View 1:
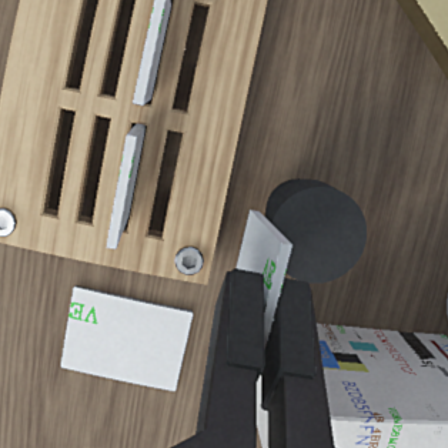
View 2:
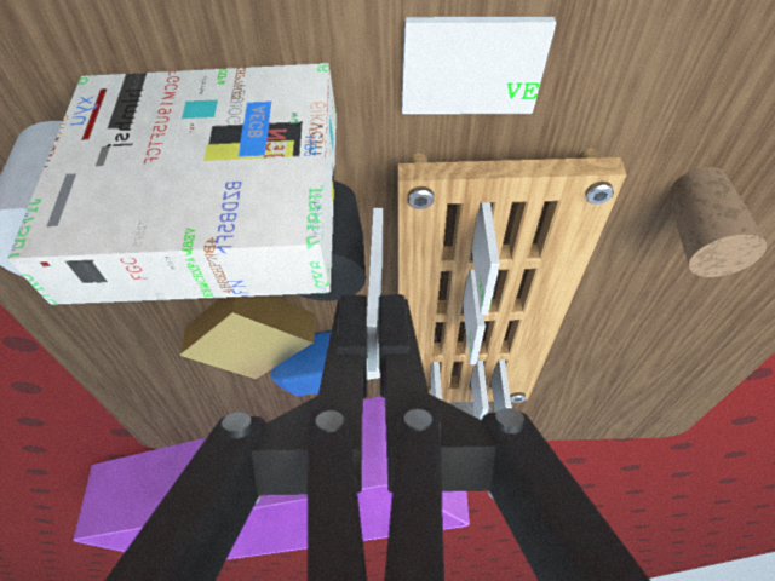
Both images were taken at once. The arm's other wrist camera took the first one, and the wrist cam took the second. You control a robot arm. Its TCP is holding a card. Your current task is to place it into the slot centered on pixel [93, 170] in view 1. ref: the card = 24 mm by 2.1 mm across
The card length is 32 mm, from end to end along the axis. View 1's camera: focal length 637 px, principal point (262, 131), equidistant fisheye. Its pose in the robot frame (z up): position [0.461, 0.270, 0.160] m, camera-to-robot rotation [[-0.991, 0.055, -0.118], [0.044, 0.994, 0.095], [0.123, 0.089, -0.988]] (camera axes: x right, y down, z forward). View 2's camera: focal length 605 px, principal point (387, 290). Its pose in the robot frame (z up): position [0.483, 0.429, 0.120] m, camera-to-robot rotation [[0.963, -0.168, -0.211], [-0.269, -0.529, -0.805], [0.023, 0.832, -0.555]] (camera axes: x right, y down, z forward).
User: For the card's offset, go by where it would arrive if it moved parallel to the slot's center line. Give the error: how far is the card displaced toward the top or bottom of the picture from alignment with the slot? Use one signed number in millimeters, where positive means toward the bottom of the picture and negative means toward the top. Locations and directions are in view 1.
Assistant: +19.8 mm
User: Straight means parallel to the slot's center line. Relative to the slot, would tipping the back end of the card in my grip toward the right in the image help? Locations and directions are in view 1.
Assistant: No
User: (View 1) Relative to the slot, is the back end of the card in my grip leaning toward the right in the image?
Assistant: Yes
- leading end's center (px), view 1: (242, 261)
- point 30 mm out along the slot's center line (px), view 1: (71, 194)
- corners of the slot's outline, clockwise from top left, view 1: (95, 115), (111, 118), (92, 224), (76, 221)
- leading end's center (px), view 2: (378, 237)
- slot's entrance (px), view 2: (511, 233)
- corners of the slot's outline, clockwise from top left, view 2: (512, 203), (526, 202), (511, 260), (498, 261)
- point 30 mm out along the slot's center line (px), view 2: (528, 325)
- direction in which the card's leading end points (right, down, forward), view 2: [0.04, -0.85, 0.52]
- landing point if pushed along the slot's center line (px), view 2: (377, 208)
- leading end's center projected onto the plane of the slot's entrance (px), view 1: (238, 250)
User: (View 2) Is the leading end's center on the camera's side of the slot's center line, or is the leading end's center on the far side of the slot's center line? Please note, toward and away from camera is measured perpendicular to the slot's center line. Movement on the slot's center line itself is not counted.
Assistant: camera's side
